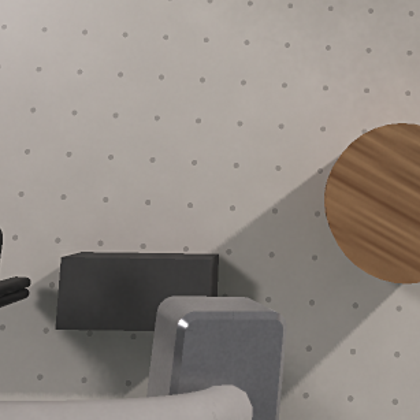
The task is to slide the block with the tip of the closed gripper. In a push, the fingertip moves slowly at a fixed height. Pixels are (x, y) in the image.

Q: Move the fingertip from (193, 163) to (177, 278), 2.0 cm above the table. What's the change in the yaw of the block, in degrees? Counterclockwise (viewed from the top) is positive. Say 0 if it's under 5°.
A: -17
